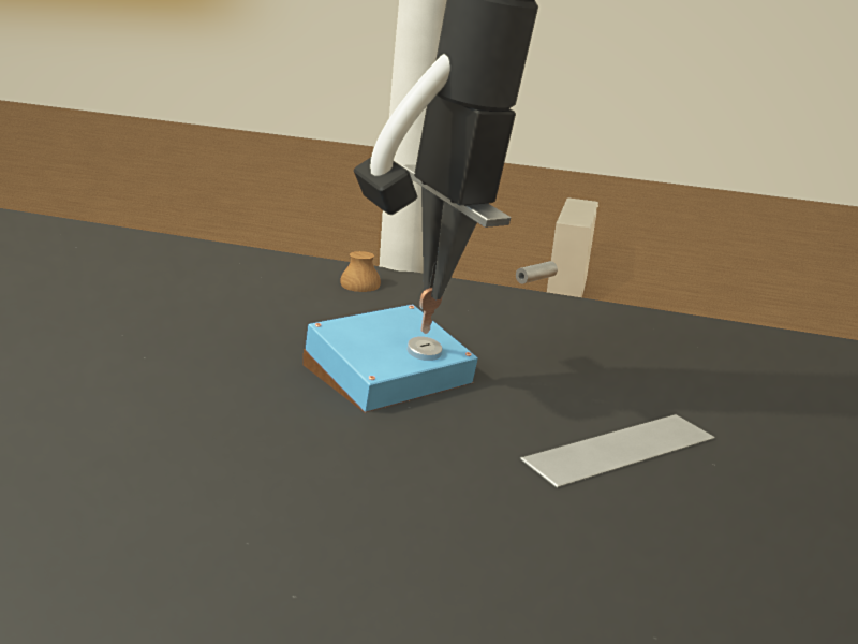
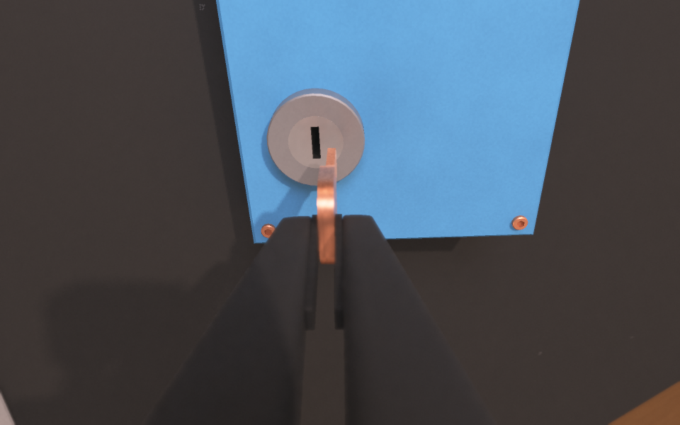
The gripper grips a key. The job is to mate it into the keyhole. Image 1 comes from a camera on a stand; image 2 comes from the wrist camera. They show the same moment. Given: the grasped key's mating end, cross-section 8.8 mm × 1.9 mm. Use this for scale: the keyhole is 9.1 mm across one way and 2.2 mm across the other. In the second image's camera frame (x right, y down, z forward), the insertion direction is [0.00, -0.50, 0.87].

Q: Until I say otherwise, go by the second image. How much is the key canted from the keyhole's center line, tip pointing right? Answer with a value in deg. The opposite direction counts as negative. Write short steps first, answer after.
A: Tip at (332, 160)
30 mm back along its center line: (328, 214)
If it were straight, that would be at (330, 220)
The difference has a component of 2.8 px left
At about 5.01 px/mm, that's 2.8 / 5.01 = 0.6 mm
Its rear end leans asin(0.6 / 30) = 1° that way, so its tip points right
Final answer: 1
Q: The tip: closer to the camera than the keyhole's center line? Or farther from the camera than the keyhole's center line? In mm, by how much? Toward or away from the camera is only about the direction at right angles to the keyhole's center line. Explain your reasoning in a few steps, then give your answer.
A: The second image: tip at (332, 160), keyhole at (315, 142)
The first image: tip at (425, 333), keyhole at (425, 345)
Let g be the gap along the axis, d the offset away from the second image's camera, and s the offset to the right in the second image
s ≈ 4.8 mm
In the second image it looks 3.8 mm out along the axis: 0.37 g + 0.93 d - 0.05 s = 3.8
In the first image it looks 9.0 mm out along the axis: 0.86 g + 0.28 d + 0.42 s = 9.0
Solving: g = 7.7 mm, d = 1.3 mm
Final answer: 1.3 mm farther
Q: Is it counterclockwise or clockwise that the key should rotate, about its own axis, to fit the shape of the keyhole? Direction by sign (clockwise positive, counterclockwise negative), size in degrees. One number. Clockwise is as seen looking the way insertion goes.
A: -1
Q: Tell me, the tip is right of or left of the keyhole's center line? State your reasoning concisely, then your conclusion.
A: Tip at (332, 160), keyhole at (315, 142)
Gap along the axis ≈ 7.7 mm
Pushed straight in, it lands at (333, 148)
Its miss has a component of 17.8 px right
Scale that way ≈ 3.72 px/mm
Offset = 17.8 / 3.72 = 4.8 mm
Final answer: right
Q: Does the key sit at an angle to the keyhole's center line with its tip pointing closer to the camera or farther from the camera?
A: farther
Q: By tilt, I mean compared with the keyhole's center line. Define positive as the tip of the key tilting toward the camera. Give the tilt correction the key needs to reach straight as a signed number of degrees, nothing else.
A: 3
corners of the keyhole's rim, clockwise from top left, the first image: (419, 345), (429, 343), (430, 344), (421, 347)
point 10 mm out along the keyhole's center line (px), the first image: (427, 333)
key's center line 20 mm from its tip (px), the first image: (429, 310)
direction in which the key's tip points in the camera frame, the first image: [-0.14, 0.85, 0.51]
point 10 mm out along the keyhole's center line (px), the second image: (313, 157)
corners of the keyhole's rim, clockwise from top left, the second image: (310, 126), (318, 126), (320, 158), (312, 158)
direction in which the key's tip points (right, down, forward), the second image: [0.02, -0.46, 0.89]
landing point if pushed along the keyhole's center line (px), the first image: (423, 341)
